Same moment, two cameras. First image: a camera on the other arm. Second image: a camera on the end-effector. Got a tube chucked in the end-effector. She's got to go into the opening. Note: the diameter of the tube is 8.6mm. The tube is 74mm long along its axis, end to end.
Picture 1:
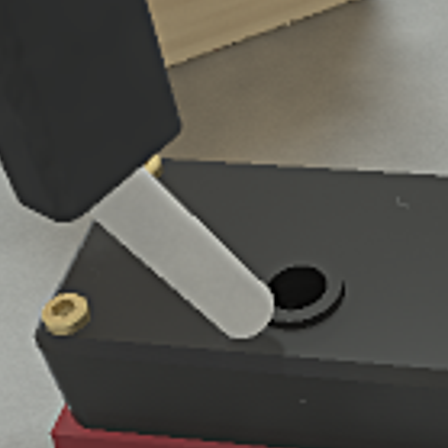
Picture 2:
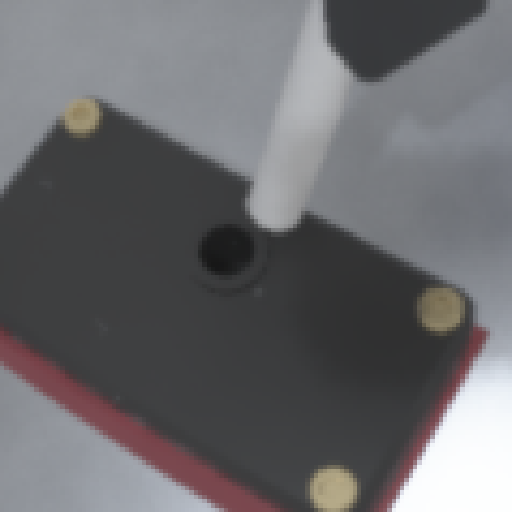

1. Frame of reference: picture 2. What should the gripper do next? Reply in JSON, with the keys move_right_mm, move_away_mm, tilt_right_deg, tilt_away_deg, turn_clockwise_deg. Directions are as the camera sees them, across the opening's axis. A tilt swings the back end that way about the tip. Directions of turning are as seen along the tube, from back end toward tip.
{"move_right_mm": -9.3, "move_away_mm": -2.8, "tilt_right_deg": -20, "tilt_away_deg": -6, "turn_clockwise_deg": 0}

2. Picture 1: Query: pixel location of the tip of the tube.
(246, 310)

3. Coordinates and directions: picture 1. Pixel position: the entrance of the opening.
(296, 287)

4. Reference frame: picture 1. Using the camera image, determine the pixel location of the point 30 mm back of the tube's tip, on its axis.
(135, 208)

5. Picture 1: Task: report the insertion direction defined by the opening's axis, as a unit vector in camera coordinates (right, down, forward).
[0.10, 0.64, 0.77]

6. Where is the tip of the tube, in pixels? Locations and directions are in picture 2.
(275, 206)

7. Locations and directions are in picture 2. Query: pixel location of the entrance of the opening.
(226, 250)

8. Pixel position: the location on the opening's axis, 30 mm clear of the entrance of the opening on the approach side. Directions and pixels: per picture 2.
(193, 165)

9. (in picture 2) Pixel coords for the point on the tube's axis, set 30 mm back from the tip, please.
(320, 77)

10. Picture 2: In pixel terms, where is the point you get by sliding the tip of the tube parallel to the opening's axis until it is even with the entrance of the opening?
(277, 217)

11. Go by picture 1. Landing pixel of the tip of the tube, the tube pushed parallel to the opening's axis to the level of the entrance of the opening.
(252, 330)
